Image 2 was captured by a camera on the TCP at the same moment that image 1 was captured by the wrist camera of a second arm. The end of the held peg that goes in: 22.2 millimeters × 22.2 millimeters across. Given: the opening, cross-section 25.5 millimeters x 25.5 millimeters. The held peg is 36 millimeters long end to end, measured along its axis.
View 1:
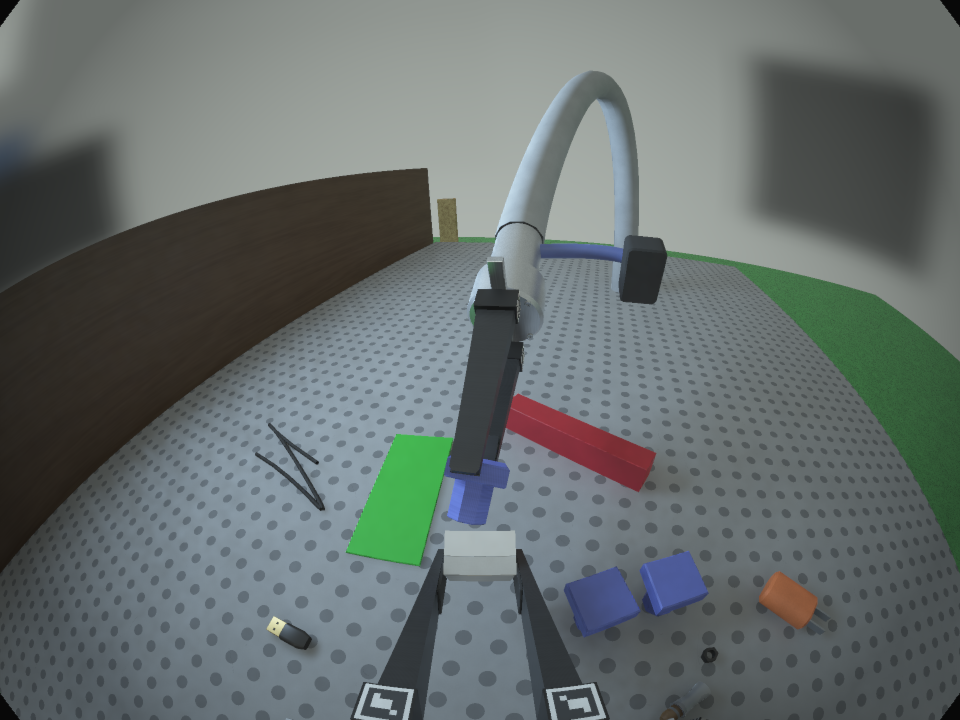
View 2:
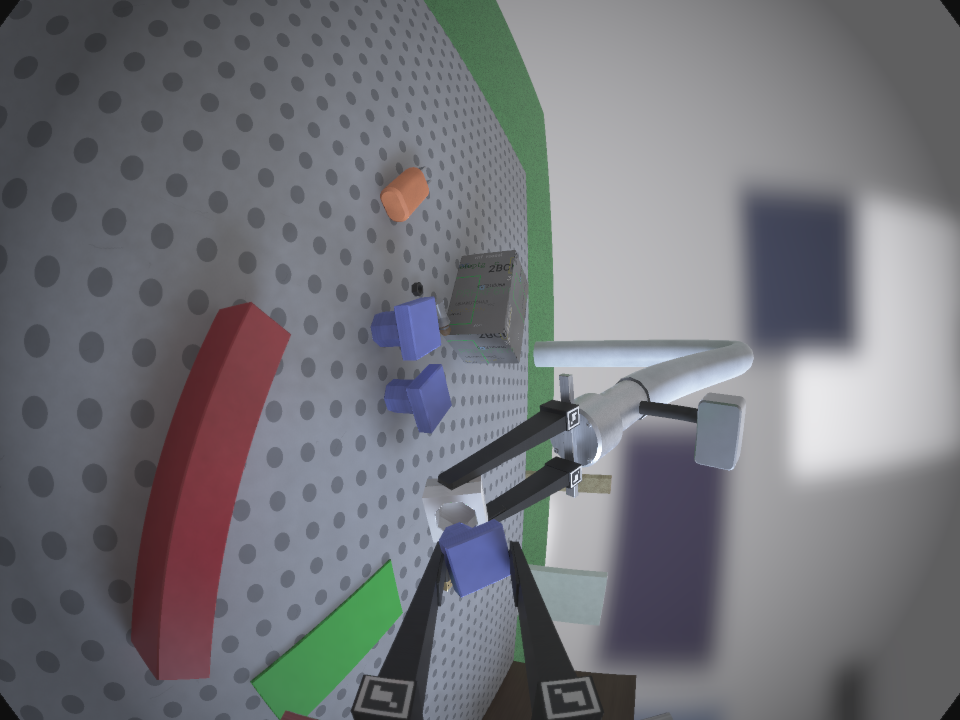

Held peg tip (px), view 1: (466, 519)
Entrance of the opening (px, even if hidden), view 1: (480, 537)
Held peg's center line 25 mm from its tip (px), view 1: (475, 478)
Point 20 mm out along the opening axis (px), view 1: (480, 505)
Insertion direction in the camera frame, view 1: [0.00, 0.77, -0.64]
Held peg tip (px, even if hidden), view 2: (456, 539)
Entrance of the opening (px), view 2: (456, 519)
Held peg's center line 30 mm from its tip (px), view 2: (477, 558)
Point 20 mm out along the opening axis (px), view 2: (454, 539)
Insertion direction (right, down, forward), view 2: [0.00, -0.21, 0.98]
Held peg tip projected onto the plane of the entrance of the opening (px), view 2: (457, 528)
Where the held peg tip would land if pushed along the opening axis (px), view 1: (466, 537)
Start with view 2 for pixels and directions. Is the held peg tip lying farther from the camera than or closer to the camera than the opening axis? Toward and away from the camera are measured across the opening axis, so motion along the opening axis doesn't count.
Farther
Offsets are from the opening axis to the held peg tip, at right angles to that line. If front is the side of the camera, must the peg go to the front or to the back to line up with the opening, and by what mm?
To the front, 8 mm.
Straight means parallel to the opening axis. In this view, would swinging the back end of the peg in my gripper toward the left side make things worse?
No
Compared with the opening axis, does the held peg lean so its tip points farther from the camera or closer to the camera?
Farther
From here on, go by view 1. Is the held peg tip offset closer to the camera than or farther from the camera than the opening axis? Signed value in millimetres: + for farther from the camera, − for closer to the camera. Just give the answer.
0
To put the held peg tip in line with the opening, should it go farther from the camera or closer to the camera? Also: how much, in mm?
0 mm
